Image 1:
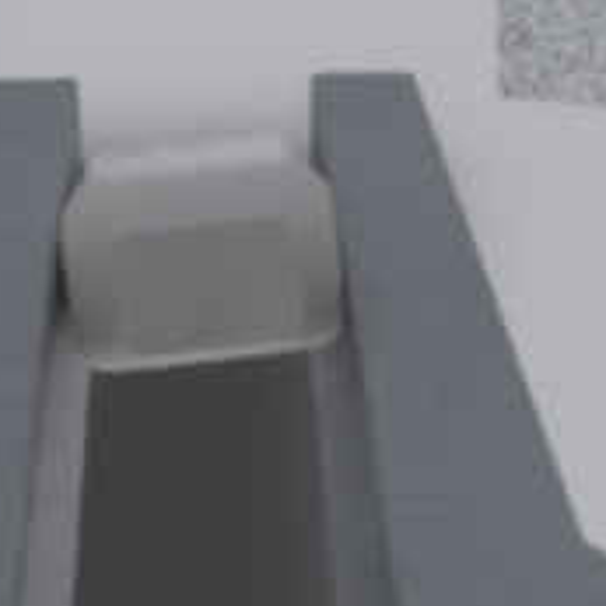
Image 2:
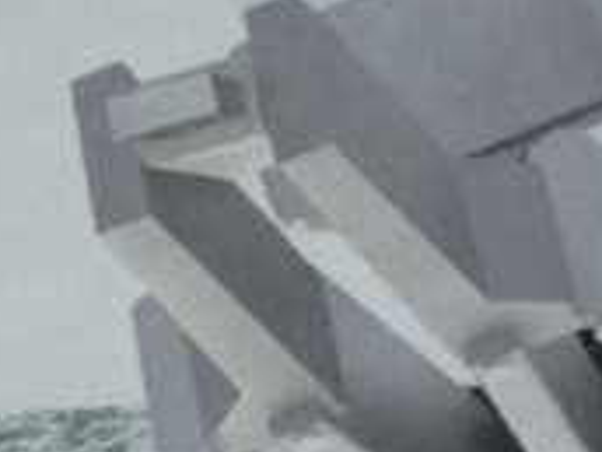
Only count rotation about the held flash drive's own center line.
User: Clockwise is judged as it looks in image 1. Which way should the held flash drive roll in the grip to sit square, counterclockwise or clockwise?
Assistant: Clockwise
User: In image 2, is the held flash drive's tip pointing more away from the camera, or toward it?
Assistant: Toward
